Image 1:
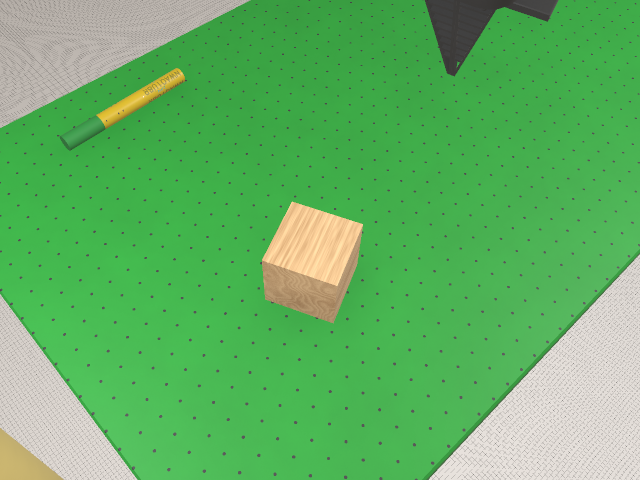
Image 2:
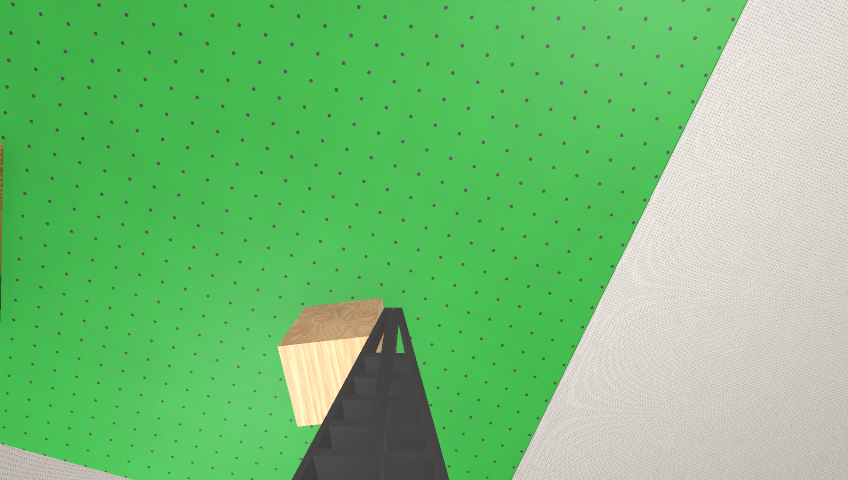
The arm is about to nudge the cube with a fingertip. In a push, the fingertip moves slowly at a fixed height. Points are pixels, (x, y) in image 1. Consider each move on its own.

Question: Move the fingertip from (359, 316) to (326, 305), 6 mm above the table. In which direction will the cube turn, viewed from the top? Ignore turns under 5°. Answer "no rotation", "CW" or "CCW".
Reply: CW

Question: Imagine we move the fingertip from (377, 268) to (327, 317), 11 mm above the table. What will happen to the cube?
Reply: It slides, and turns clockwise by about 20° (seen from above).

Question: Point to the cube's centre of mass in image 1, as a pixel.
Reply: (312, 262)

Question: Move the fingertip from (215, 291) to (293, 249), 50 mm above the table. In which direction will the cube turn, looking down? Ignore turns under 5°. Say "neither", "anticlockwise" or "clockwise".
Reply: clockwise

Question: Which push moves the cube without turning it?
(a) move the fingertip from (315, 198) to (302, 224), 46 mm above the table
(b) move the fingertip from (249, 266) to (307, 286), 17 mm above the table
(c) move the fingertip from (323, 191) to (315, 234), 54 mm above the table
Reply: (c)

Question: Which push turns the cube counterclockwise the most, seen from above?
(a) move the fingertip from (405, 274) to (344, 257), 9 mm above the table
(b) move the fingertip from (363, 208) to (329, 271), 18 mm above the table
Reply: (a)
